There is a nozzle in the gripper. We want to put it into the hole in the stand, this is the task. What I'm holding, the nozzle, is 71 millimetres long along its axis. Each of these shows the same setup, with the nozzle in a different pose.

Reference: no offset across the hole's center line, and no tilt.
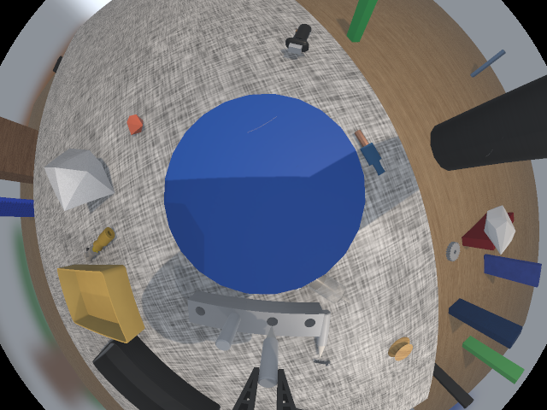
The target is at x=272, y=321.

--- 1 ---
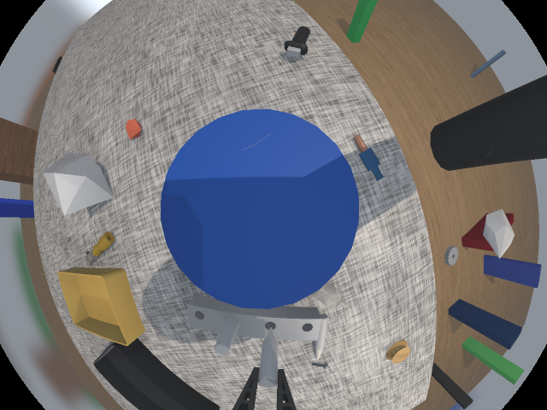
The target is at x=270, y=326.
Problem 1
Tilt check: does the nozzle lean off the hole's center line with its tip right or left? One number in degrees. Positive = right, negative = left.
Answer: -1

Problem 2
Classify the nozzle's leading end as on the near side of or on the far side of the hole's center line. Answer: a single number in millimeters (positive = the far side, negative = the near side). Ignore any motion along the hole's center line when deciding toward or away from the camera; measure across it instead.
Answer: -5.4

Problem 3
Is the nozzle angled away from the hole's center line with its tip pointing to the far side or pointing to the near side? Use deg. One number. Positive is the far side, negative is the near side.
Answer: 1

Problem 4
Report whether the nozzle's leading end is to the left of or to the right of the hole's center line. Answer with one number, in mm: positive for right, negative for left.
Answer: 0.6

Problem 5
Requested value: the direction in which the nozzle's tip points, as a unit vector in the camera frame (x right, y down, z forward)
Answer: [0.02, 0.05, 1.00]

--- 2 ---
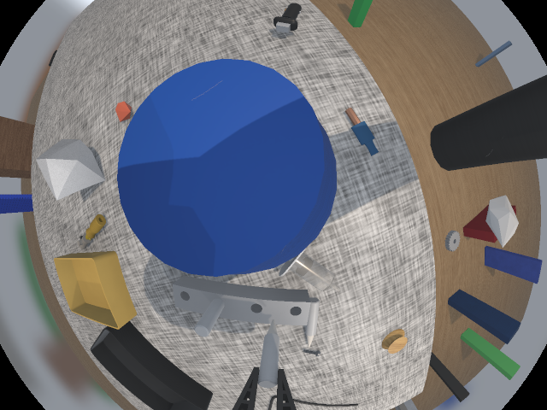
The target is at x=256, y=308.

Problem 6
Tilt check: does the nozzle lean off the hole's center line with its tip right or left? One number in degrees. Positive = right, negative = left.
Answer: 0

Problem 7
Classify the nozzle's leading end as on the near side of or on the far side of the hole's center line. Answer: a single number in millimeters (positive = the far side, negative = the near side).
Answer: 4.3

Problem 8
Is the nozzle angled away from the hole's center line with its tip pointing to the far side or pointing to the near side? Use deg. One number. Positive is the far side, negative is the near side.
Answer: -5

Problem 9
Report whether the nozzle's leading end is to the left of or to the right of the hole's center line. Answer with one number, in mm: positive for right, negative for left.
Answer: 17.4

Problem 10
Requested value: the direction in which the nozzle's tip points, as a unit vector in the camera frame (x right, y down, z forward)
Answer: [0.06, -0.11, 0.99]

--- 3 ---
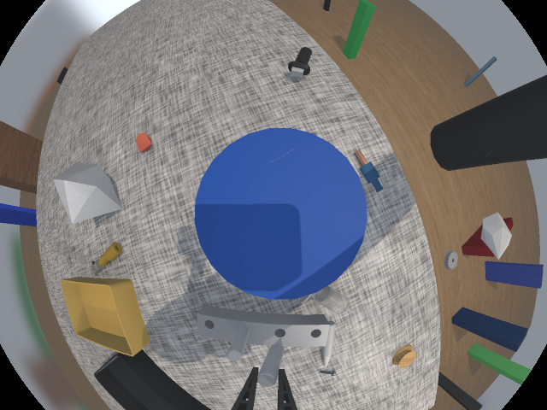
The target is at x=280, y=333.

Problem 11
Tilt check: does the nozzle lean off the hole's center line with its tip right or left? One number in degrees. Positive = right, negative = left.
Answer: 7

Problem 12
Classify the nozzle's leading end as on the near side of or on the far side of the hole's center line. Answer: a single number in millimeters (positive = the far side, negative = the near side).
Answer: -2.3

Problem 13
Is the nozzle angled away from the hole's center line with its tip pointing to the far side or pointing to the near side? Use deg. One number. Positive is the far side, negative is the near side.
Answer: 7

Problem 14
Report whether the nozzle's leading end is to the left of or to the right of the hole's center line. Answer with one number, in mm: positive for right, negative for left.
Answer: 0.4

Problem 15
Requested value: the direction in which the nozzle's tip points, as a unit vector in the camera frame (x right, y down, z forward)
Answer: [0.16, 0.25, 0.95]

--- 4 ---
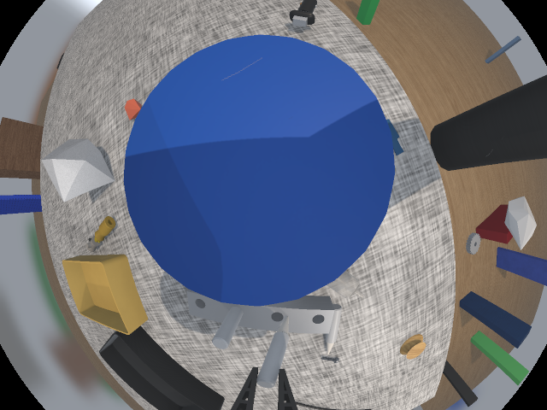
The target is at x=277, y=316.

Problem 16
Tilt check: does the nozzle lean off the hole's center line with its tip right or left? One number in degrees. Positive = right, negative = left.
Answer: 9

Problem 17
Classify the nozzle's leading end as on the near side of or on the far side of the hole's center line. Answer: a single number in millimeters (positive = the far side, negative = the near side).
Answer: -1.4

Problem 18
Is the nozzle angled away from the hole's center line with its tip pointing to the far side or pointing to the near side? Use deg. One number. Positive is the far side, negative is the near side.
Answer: -11

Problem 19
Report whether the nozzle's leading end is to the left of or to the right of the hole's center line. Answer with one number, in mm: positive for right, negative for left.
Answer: 9.4

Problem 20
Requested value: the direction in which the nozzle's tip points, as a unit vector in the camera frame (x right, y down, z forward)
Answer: [0.26, -0.21, 0.94]

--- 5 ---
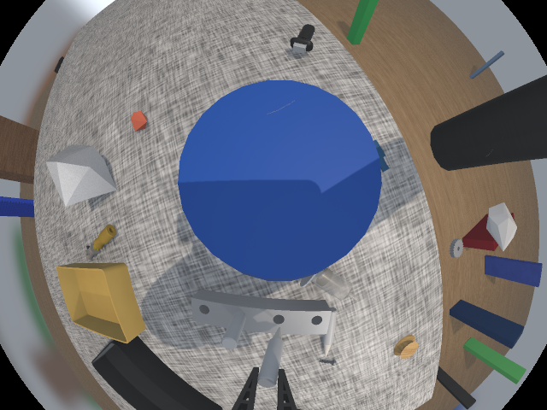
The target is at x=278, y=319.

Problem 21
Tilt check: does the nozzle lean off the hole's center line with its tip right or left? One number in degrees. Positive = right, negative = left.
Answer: 7

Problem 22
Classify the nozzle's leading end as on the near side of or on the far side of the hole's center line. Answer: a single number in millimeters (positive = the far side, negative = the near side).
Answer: 5.0

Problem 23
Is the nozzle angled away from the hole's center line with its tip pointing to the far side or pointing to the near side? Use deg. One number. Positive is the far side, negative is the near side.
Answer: -1

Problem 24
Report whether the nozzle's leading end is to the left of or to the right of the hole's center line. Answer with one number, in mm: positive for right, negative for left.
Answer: 1.0

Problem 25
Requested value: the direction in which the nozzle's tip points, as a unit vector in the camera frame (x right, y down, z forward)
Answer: [0.15, 0.05, 0.99]

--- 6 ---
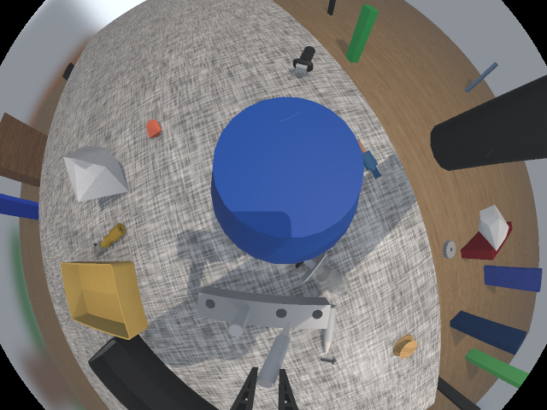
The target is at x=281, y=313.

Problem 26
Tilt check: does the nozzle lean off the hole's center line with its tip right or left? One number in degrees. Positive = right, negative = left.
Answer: 16

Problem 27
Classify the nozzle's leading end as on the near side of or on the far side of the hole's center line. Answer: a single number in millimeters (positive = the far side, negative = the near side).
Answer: 0.6

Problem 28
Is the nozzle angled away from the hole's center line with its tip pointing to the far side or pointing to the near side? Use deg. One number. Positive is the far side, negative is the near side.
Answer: -13

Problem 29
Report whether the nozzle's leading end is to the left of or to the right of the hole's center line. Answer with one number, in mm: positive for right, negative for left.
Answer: 6.9

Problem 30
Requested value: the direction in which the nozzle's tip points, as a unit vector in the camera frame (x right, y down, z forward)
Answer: [0.28, -0.09, 0.95]

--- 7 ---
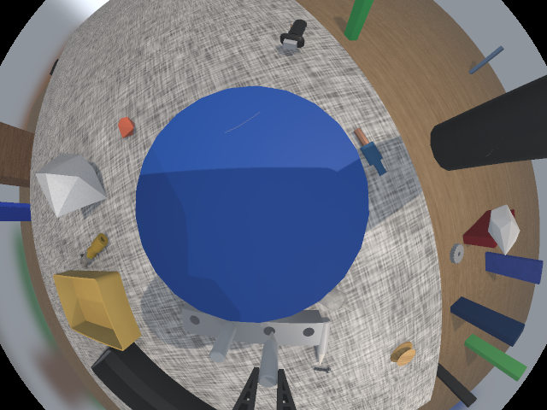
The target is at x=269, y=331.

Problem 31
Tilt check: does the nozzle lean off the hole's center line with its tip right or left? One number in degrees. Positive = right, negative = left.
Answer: 1

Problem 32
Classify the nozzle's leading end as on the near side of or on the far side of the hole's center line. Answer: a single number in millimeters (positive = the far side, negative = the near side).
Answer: 1.1

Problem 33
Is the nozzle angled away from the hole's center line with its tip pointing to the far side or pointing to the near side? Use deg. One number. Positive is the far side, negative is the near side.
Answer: 6

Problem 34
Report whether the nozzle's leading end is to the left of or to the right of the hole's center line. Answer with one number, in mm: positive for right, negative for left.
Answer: 2.8

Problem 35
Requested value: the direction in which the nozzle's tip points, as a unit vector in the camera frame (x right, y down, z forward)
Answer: [0.03, 0.14, 0.99]
